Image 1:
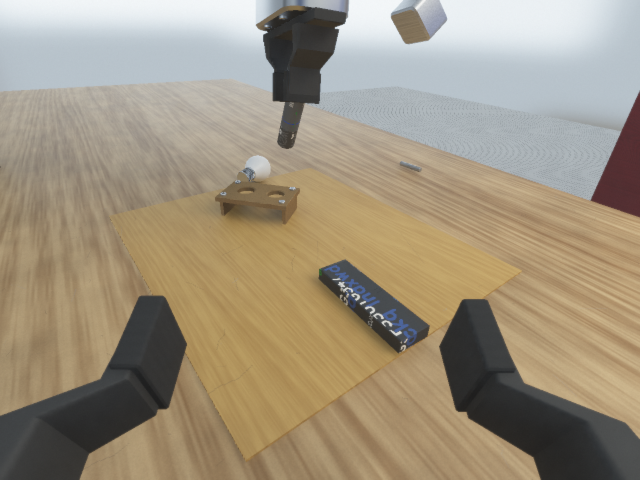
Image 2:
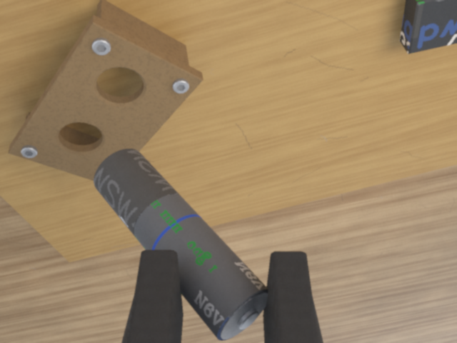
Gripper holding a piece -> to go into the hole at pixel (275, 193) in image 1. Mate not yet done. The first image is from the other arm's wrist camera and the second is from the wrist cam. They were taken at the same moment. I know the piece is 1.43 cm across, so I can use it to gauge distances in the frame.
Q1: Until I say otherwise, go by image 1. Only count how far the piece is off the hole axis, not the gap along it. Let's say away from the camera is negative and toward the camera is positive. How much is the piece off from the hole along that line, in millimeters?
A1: -2.7 mm
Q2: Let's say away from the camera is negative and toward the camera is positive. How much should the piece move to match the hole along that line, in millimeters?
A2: +2.7 mm
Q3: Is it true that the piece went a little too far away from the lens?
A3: Yes
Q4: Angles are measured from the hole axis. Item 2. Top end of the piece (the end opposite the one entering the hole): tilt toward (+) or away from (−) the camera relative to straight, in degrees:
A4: 29°
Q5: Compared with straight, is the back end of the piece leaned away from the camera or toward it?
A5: Toward the camera
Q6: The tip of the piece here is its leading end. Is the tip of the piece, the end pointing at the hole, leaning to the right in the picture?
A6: No
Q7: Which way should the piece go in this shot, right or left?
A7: It should go left.
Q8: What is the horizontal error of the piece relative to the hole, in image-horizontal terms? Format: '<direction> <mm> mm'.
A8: right 10.0 mm
